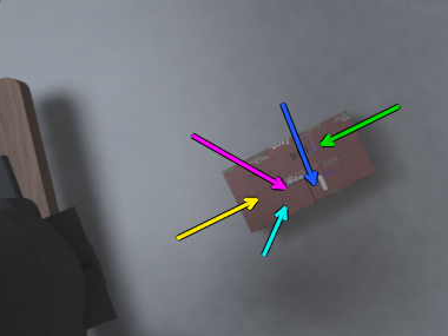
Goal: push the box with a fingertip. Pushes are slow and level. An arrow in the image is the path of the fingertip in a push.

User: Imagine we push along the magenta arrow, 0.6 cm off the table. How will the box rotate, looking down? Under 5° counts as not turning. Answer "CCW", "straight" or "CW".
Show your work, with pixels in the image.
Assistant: The push goes from (193, 136) to (283, 187).
In the image, it goes mostly right.
The center of mass is at (301, 172).
The push's line passes below the center of mass.
Pushing right, below the center of mass, turns it counterclockwise.
Answer: CCW
